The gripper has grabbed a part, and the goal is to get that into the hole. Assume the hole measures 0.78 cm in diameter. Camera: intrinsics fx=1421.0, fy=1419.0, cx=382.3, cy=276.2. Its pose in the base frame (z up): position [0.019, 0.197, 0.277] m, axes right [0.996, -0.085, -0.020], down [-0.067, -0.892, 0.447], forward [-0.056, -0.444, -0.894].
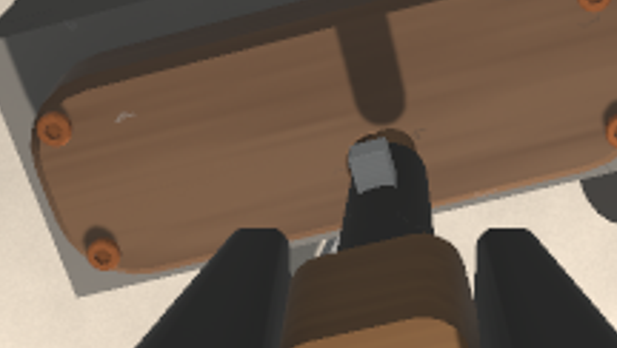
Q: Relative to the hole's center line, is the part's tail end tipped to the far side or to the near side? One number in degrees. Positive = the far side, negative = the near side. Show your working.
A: Leading end at [390, 151]
50 mm back along its center line: [383, 334]
If it were straight, that would be at [383, 334]
The difference has a component of 0.0 px to the near side
At about 8.7 px/mm, that's 0.0 / 8.7 = 0.0 mm
Its tail end leans asin(0.0 / 50) = 0° that way
Final answer: 0
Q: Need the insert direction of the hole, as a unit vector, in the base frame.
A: [0.00, 0.00, -1.00]
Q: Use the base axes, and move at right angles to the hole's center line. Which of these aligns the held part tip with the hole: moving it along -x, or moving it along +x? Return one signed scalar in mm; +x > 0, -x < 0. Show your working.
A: Move right ≈ -2.0 mm, along [0.99, -0.13, 0.00]
Move to the far side ≈ 2.9 mm, along [-0.13, -0.99, 0.00]
x: -2.0 × 0.99 + 2.9 × -0.13 = -2.4 mm
Final answer: -2.4
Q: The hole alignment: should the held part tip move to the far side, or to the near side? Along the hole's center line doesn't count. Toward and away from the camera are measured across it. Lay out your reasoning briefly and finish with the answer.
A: Leading end at [390, 151], hole at [375, 161]
Gap along the axis ≈ 3.5 mm
Pushed straight in, it lands at [391, 142]
Its miss has a component of 20.2 px to the near side
Scale that way ≈ 6.92 px/mm
Offset = 20.2 / 6.92 = 2.9 mm
Final answer: Far side
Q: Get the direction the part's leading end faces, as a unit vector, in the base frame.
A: [0.00, 0.00, -1.00]
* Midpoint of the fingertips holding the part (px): [382, 292]
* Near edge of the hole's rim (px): [376, 134]
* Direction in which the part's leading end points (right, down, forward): [0.02, -0.45, 0.89]
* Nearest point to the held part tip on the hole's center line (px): [374, 171]
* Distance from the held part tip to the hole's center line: 3.5 mm
